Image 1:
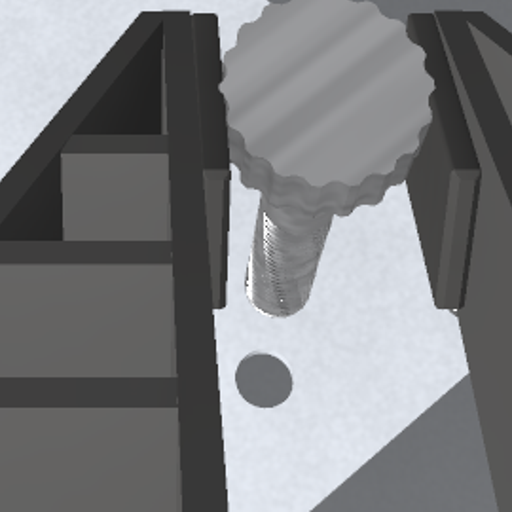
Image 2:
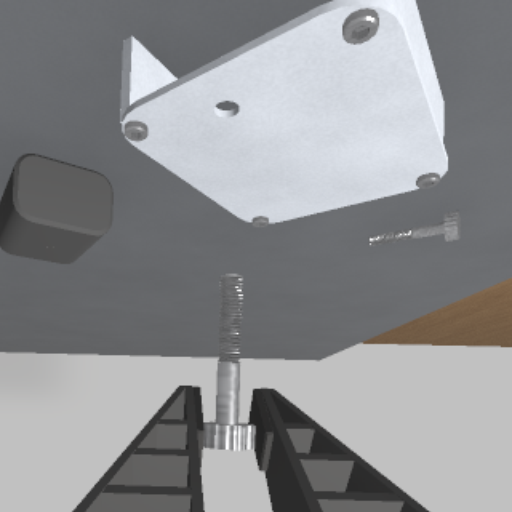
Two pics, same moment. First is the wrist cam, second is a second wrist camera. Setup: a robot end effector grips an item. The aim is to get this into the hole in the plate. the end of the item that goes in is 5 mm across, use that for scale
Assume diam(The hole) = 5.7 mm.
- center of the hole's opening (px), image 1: [264, 378]
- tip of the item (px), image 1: [277, 287]
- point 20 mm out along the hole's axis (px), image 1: [281, 324]
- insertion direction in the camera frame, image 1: [0.00, 0.44, 0.90]
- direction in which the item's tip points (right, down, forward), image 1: [0.00, 0.46, 0.89]
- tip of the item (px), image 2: [231, 276]
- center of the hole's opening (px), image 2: [226, 109]
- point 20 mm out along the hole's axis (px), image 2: [224, 197]
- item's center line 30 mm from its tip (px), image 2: [227, 417]
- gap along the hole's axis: 38.0 mm
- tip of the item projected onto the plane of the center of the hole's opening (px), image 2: [236, 104]
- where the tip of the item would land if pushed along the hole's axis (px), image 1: [245, 399]

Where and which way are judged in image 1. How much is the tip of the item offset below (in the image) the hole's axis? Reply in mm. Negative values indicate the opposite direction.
+2.0

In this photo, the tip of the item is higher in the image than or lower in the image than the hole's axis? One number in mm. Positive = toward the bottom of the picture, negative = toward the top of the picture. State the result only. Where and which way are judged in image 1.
+2.0

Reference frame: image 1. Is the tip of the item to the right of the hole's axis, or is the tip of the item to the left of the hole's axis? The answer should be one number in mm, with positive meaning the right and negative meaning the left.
-1.9

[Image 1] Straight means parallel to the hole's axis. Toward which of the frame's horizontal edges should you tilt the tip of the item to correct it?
Toward the top edge

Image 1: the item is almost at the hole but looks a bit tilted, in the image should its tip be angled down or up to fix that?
its tip should be angled up.
